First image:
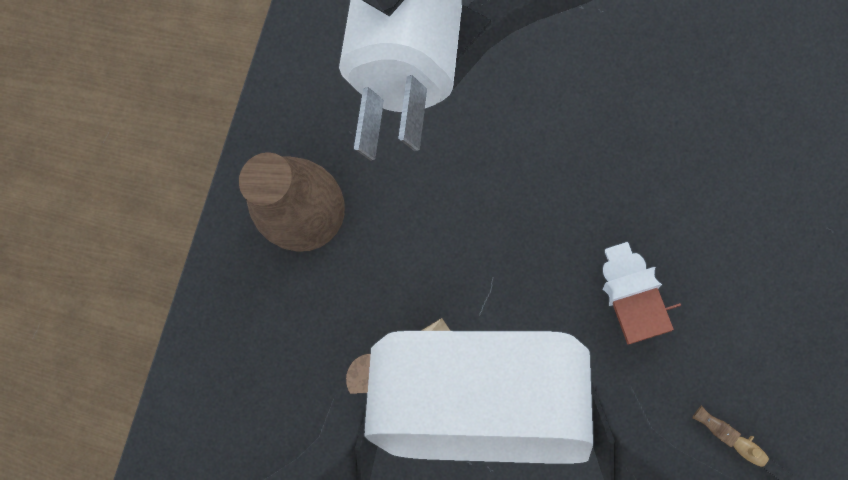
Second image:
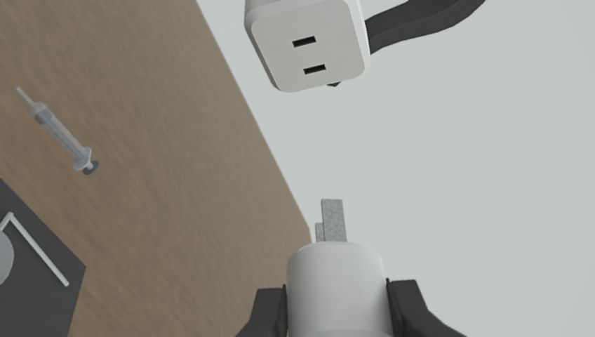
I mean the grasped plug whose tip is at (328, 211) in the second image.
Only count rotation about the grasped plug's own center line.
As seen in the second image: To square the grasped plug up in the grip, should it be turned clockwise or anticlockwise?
anticlockwise
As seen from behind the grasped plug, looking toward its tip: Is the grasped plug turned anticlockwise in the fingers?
no
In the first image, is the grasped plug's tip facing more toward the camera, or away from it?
toward
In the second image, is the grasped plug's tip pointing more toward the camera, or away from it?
away
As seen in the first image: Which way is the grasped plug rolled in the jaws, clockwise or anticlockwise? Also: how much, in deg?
12 degrees anticlockwise
